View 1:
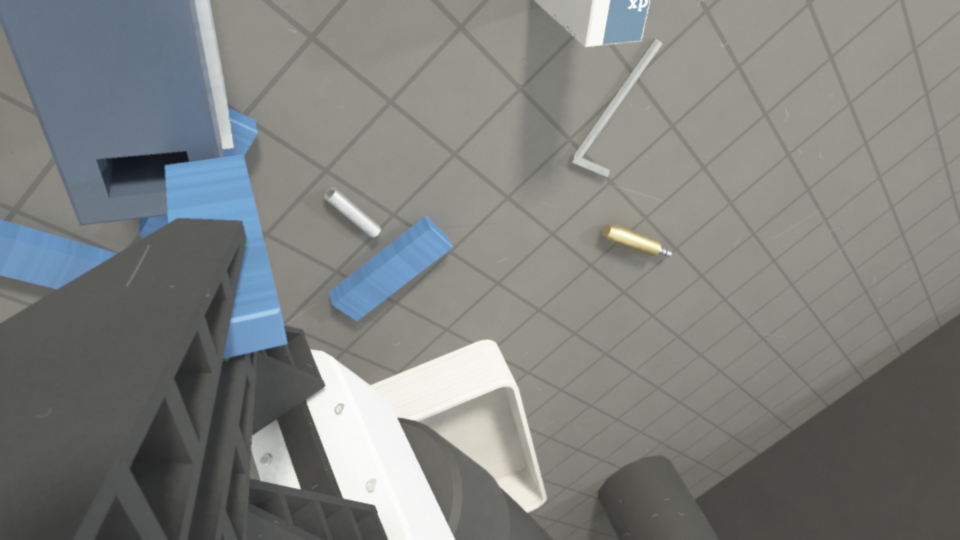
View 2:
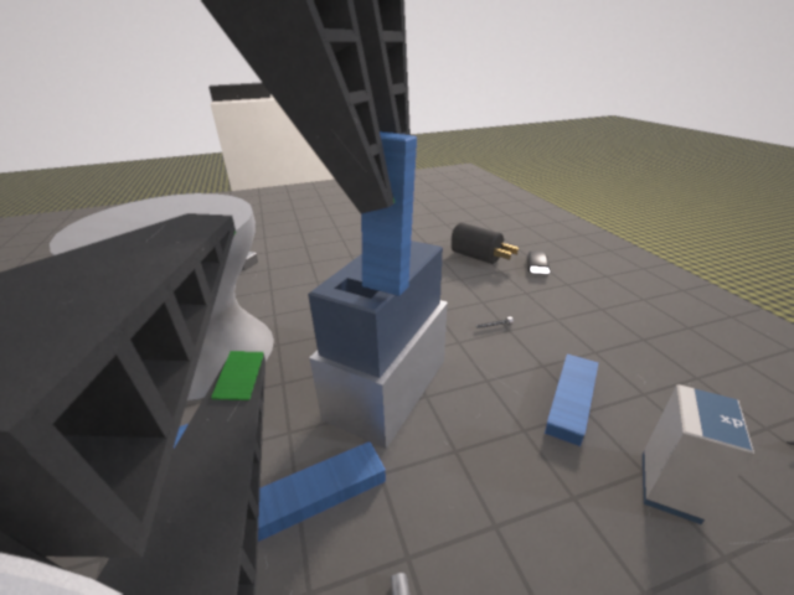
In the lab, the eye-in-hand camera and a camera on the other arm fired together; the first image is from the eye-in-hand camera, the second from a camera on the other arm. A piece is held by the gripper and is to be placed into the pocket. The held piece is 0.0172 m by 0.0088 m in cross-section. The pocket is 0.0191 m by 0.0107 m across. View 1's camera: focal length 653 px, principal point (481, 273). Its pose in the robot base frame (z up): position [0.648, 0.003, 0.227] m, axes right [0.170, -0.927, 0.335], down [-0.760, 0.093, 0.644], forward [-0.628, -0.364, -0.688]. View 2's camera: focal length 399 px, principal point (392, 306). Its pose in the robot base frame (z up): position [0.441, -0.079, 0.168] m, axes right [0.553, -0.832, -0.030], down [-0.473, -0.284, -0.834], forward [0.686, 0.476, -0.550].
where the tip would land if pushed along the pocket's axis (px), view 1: (208, 167)
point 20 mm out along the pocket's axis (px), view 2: (354, 245)
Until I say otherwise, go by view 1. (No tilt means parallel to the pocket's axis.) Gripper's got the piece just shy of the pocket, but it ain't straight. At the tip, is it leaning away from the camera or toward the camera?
Away
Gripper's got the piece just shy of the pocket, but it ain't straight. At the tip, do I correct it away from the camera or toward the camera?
Toward
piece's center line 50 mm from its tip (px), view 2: (388, 162)
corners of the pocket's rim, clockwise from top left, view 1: (95, 159), (186, 150), (195, 188), (109, 198)
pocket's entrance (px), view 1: (147, 174)
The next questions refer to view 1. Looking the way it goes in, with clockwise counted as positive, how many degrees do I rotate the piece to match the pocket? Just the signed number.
+2
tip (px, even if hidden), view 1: (208, 175)
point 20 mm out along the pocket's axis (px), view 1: (146, 224)
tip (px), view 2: (385, 287)
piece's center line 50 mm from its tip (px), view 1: (228, 307)
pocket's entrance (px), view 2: (358, 287)
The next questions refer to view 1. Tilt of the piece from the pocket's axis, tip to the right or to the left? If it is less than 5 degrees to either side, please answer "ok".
ok
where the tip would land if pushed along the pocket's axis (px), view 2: (385, 294)
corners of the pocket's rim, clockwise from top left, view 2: (333, 288), (347, 277), (383, 286), (370, 298)
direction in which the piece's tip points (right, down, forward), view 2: [-0.03, 0.85, 0.52]
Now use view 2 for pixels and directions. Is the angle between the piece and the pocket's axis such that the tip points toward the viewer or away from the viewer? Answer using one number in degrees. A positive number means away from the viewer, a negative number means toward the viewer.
-2
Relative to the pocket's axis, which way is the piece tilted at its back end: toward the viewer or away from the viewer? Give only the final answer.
away
